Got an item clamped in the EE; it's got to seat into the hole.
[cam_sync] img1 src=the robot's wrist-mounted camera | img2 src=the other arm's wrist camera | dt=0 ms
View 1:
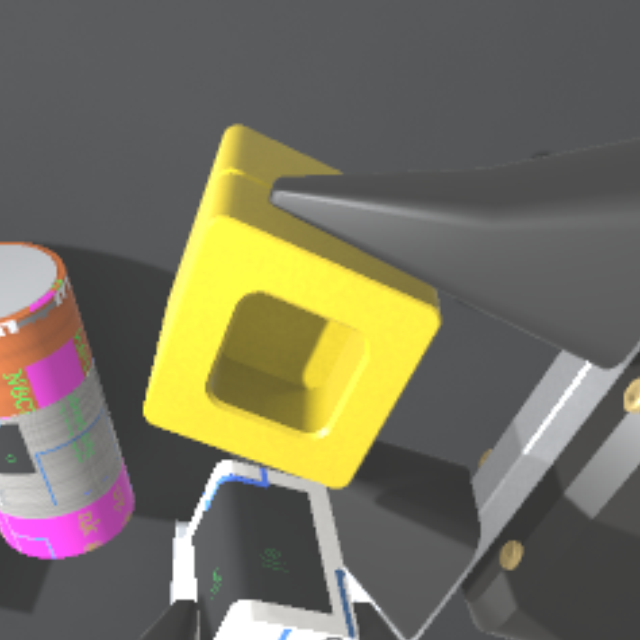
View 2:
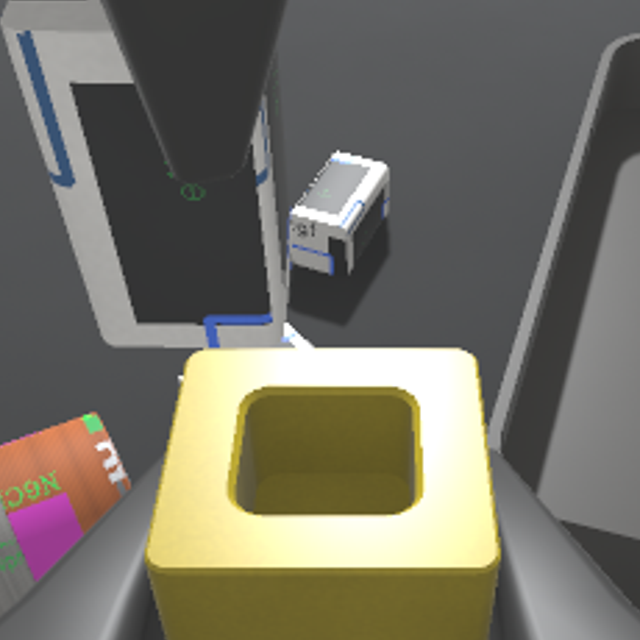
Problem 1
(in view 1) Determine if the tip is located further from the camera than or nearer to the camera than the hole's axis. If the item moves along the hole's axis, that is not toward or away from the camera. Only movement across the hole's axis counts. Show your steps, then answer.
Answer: View 1: tip at [255, 513], hole at [286, 370]
View 2: tip at [201, 284], hole at [327, 446]
Let g be the gap along the axis, d the offset away from view 1's camera, and s the offset to the right in view 1
s ≈ -3.0 mm
In view 1 it looks 18.7 mm out along the axis: 0.52 g + 0.86 d + 0.02 s = 18.7
In view 2 it looks 14.7 mm out along the axis: 0.73 g - 0.17 d - 0.66 s = 14.7
Solving: g = 19.7 mm, d = 9.9 mm
=> Further
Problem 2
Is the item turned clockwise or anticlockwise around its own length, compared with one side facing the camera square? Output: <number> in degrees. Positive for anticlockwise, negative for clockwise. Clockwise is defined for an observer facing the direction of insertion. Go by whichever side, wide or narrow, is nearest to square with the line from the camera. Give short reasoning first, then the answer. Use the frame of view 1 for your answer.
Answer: Across its tip, its midline runs from [200, 501] to [307, 525]
Square to the camera, that would run from [197, 521] to [312, 506]
So it's rolled about 27° clockwise
=> -27
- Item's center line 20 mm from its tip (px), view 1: [272, 627]
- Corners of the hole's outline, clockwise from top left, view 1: [248, 288], [372, 340], [319, 441], [204, 398]
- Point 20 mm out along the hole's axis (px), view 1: [282, 456]
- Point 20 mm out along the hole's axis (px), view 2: [319, 280]
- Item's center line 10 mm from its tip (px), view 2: [183, 188]
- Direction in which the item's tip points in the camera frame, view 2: [-0.01, 0.56, 0.83]
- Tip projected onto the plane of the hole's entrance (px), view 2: [226, 447]
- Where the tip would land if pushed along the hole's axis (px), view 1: [261, 428]
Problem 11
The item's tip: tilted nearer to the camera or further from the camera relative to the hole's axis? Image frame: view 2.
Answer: Further
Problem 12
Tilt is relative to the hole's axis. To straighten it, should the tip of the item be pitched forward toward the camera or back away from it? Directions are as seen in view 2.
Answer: The tip should be pitched forward toward the camera.
